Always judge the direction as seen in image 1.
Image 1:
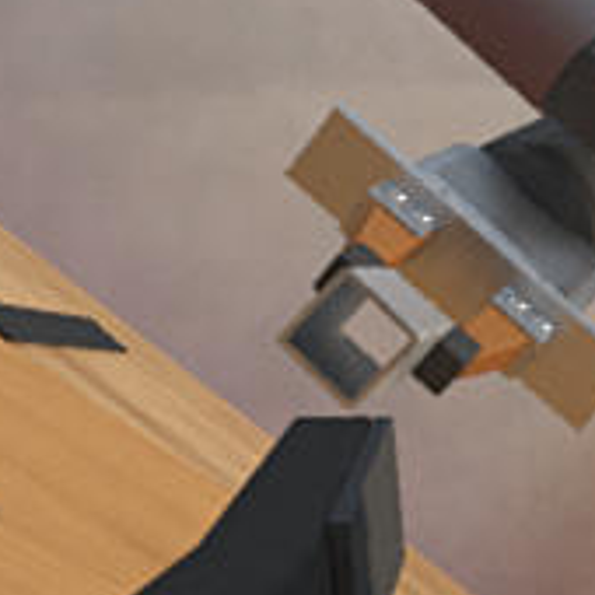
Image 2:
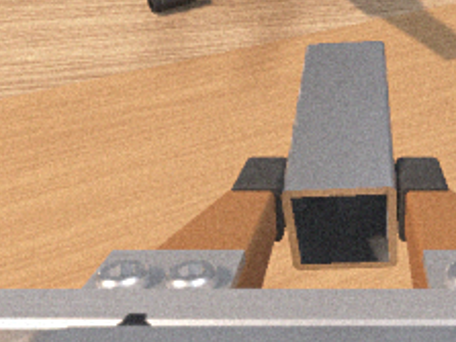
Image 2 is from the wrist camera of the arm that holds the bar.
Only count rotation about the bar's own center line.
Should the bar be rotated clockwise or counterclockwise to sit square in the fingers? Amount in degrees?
counterclockwise, 3°

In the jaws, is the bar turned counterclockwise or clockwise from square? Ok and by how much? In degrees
clockwise, 3°
